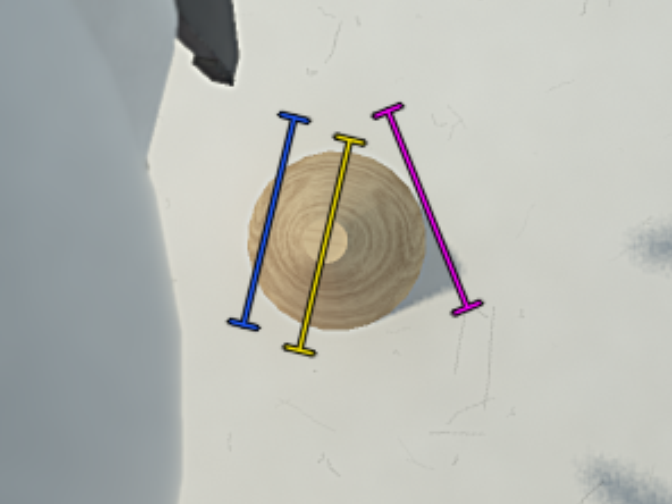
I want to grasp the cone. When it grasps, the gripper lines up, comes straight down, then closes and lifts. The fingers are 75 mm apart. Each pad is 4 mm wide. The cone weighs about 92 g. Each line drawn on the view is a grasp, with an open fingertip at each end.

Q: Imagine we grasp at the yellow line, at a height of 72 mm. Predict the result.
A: It's held firmly, and lifts cleanly.
